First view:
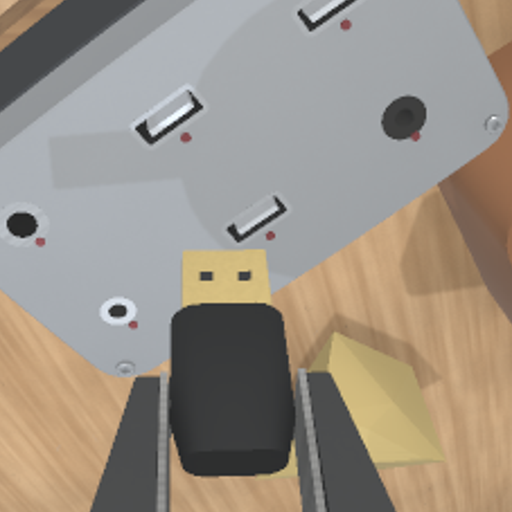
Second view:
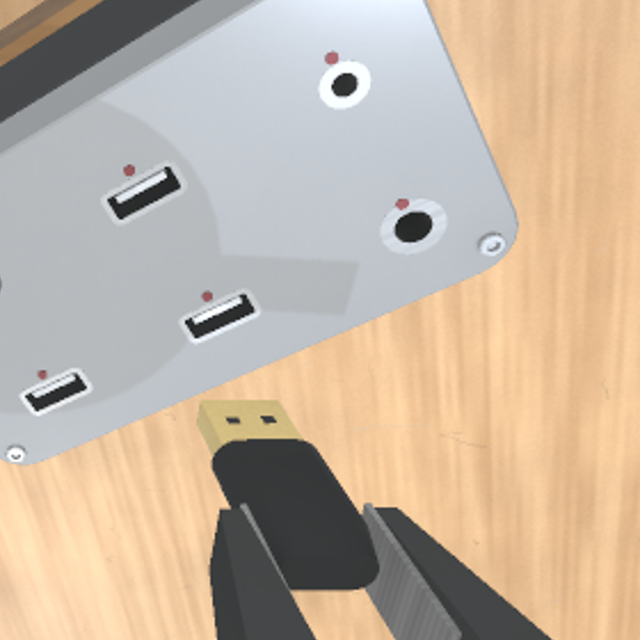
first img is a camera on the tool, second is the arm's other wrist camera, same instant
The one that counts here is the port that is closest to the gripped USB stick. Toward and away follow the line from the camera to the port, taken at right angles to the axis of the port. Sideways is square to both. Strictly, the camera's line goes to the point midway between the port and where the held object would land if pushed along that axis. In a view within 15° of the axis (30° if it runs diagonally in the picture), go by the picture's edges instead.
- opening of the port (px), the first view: (168, 117)
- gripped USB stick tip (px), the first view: (223, 260)
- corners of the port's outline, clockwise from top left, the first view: (133, 128), (188, 88), (203, 107), (150, 146)
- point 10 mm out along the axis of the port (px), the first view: (175, 143)
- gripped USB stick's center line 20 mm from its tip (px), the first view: (229, 365)
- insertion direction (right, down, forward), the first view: [-0.16, -0.49, 0.86]
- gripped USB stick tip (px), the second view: (236, 411)
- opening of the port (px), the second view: (219, 316)
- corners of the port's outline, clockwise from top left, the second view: (183, 320), (244, 292), (256, 311), (195, 339)
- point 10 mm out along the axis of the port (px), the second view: (227, 345)
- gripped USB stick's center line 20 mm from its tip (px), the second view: (283, 494)
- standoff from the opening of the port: 37.0 mm
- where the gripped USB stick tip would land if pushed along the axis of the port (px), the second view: (205, 291)
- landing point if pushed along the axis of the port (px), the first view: (188, 142)
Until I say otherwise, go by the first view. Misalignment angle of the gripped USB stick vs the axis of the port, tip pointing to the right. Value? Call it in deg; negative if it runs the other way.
9
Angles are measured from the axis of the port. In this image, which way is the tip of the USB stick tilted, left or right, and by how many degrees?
Right, 9 degrees
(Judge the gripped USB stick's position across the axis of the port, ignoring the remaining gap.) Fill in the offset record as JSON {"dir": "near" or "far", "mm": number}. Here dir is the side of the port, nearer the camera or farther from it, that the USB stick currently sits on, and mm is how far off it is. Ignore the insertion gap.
{"dir": "far", "mm": 6.0}
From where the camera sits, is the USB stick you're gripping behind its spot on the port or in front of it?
Behind
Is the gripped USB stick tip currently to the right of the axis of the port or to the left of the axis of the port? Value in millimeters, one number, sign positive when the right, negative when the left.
2.2
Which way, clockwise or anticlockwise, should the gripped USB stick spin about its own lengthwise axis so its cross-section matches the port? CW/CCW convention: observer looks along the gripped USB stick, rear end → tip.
anticlockwise
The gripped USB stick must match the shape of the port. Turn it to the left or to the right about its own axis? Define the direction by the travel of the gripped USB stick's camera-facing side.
left
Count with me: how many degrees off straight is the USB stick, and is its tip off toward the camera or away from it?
3 degrees, toward the camera.
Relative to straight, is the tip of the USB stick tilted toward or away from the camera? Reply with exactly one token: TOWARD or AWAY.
TOWARD
